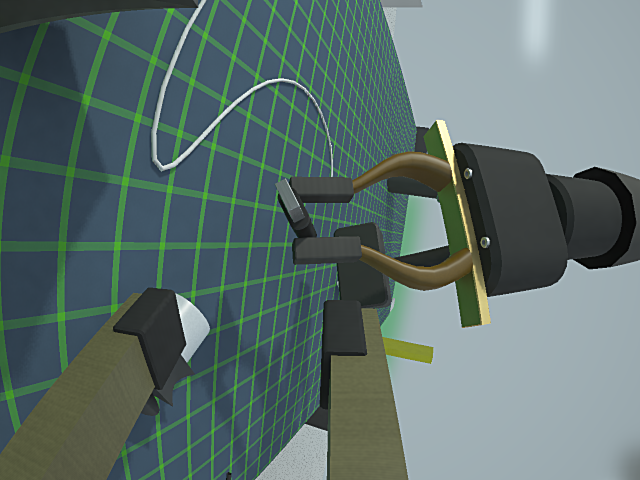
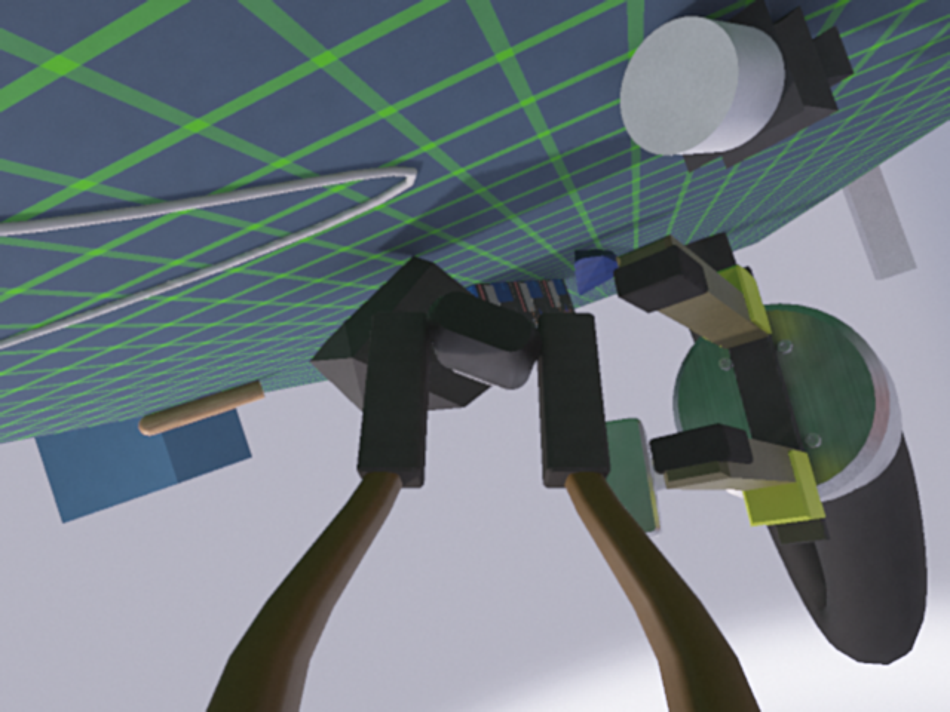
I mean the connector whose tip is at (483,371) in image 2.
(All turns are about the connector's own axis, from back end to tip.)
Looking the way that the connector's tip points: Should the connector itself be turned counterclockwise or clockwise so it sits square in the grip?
Counterclockwise
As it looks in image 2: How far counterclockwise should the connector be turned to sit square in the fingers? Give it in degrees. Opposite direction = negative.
21
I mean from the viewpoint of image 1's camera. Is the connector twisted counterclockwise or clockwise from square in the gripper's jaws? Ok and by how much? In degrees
Counterclockwise, 21°
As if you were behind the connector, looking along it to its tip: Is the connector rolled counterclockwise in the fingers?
No
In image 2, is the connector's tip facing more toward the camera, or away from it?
Away
